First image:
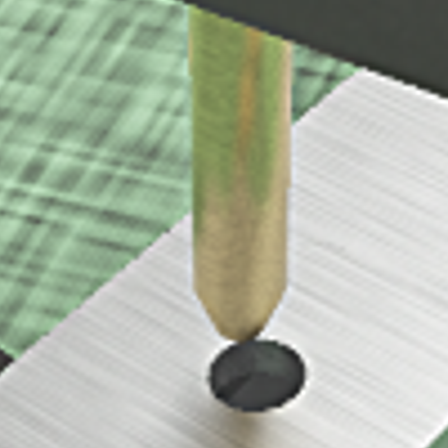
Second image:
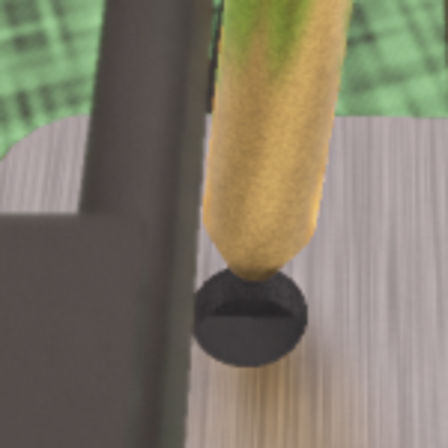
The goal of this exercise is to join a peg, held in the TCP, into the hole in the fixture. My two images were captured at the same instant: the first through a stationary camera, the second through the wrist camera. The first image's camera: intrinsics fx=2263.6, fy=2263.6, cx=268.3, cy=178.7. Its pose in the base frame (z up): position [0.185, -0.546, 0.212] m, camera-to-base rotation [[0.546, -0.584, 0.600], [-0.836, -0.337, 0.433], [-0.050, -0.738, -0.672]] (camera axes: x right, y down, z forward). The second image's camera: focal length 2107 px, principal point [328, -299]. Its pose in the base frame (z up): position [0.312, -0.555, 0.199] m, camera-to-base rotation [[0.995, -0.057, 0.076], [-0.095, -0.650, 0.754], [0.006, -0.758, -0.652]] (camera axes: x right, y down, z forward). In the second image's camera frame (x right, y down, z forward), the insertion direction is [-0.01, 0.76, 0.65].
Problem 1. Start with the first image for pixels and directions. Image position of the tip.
[239, 324]
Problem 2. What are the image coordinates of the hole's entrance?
[256, 374]
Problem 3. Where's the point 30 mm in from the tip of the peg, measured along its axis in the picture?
[240, 92]
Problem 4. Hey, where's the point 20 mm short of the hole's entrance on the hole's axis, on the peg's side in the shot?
[246, 238]
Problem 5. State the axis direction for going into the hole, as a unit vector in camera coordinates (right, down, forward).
[0.05, 0.74, 0.67]
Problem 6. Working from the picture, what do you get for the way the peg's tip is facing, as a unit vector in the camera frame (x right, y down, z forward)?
[-0.01, 0.79, 0.62]
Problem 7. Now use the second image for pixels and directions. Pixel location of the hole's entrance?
[248, 314]
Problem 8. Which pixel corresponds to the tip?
[254, 254]
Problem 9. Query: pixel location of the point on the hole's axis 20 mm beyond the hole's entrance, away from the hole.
[244, 177]
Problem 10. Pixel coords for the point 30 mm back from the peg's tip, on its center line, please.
[284, 32]
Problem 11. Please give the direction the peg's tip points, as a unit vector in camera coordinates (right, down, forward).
[-0.10, 0.75, 0.65]
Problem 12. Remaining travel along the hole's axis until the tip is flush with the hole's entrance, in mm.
5.7 mm
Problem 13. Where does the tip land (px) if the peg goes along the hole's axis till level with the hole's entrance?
[255, 292]
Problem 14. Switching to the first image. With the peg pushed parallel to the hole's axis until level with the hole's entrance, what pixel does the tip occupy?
[243, 362]
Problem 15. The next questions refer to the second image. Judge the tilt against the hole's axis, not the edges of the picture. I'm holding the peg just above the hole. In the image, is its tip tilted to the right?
No
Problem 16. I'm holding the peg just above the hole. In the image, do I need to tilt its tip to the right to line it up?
Yes
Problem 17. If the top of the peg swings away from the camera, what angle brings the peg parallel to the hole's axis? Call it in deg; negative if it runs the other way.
0.4
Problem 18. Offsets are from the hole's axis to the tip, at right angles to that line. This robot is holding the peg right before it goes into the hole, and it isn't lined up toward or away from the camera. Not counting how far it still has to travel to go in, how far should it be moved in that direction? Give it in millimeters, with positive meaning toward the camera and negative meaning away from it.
+2.3 mm
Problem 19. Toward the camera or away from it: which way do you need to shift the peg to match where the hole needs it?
Toward
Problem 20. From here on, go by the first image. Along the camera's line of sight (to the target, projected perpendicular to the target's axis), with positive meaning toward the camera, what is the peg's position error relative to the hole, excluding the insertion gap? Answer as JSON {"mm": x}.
{"mm": -2.0}
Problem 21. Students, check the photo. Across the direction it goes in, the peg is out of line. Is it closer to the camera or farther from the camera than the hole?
Farther
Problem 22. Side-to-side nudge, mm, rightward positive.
1.4 mm
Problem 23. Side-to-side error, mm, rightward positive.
-1.4 mm
